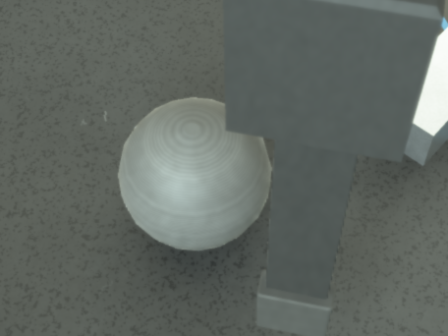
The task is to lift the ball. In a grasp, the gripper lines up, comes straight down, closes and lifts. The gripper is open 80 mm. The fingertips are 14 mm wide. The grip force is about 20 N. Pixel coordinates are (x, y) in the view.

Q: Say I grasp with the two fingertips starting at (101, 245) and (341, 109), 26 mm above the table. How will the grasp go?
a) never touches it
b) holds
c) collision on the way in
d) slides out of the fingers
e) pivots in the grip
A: b
